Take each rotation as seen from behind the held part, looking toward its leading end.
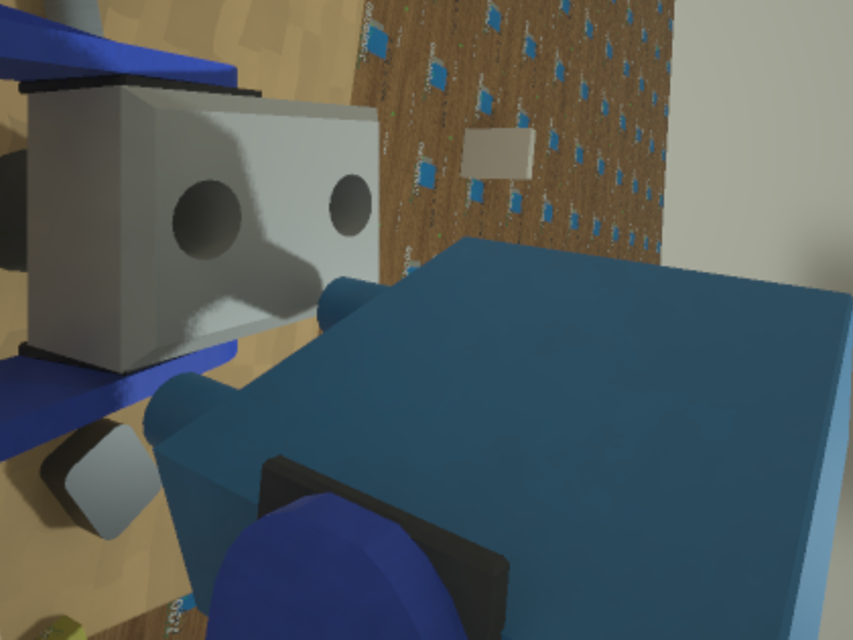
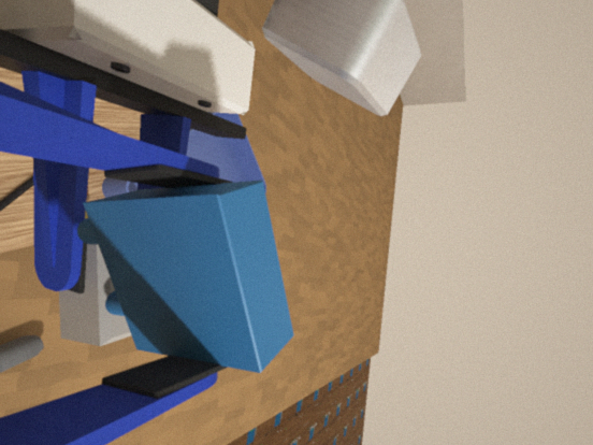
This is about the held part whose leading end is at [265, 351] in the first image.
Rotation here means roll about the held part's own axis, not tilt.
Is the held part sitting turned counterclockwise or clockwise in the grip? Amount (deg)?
20° counterclockwise
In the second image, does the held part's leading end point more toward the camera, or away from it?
Away
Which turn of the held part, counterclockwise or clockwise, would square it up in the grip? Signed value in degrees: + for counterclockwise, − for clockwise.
-20
